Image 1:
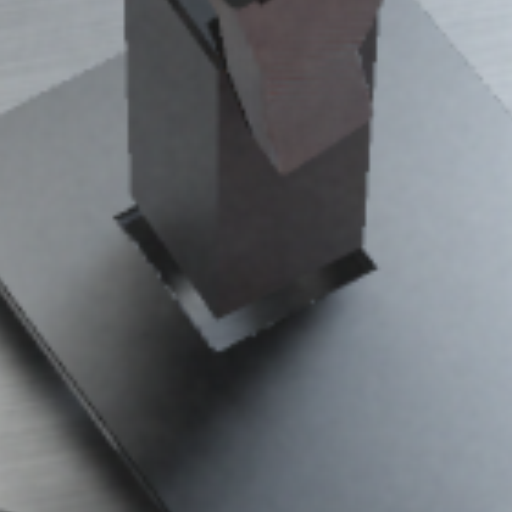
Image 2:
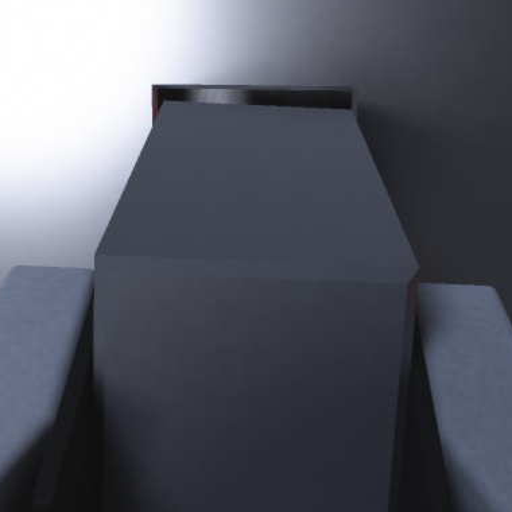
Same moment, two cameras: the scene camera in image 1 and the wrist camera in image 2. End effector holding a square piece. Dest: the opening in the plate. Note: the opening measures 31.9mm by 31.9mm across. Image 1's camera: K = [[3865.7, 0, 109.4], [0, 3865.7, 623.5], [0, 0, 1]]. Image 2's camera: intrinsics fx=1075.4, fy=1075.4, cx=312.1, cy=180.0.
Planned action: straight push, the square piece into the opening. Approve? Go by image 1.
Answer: Not yet. Twist the square piece 2° counterclockwise, as seen from its tail end. Then push it straight in.
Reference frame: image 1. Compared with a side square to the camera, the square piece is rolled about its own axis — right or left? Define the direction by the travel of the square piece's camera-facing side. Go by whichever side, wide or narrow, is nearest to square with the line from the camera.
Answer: Right
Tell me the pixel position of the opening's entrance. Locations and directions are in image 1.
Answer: [245, 242]
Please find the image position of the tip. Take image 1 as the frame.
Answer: [246, 224]
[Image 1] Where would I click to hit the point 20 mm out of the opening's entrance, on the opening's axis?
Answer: [249, 176]
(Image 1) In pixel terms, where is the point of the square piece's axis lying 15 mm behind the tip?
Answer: [247, 176]
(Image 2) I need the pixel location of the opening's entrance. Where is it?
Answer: [254, 185]
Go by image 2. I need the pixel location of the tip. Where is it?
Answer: [254, 193]
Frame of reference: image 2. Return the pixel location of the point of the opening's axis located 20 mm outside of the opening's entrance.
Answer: [252, 215]
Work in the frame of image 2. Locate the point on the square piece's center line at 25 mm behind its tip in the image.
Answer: [253, 242]
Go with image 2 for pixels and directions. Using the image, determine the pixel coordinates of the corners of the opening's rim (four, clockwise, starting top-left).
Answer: [156, 88], [352, 91], [347, 278], [159, 276]
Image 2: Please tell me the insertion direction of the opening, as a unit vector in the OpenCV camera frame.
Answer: [-0.04, -0.22, 0.98]
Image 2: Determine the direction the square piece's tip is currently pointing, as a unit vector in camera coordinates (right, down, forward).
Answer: [-0.05, -0.26, 0.96]
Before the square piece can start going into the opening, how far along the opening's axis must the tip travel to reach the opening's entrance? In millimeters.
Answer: 6 mm
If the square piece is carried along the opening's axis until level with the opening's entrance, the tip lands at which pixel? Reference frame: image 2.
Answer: [254, 185]
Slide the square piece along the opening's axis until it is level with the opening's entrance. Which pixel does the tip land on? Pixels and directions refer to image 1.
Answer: [245, 242]
